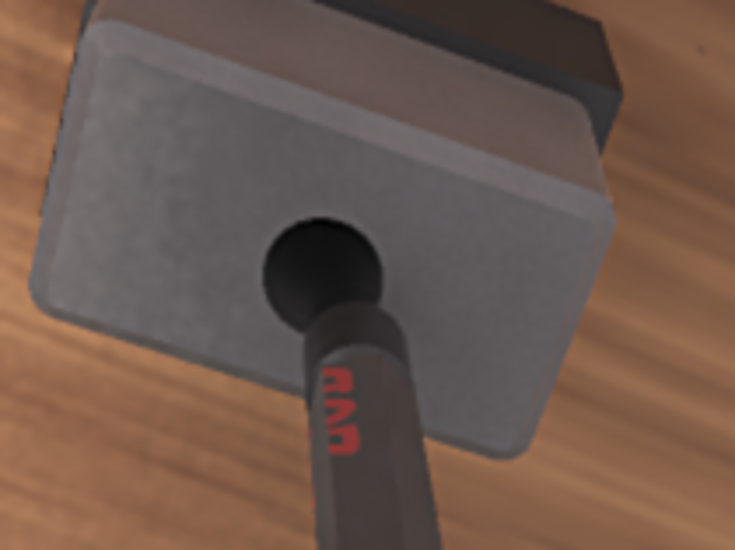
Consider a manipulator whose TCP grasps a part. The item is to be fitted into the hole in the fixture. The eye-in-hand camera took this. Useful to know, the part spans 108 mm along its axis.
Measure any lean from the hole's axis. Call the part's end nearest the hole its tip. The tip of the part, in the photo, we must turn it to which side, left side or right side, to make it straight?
right

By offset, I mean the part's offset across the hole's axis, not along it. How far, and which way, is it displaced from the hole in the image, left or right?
2.8 mm right

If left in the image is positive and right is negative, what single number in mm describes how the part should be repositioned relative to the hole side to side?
+2.8 mm

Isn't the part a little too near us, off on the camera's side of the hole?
No

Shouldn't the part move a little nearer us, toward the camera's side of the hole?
Yes

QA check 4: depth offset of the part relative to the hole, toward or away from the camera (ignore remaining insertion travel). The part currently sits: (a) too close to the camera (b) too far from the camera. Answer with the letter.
b
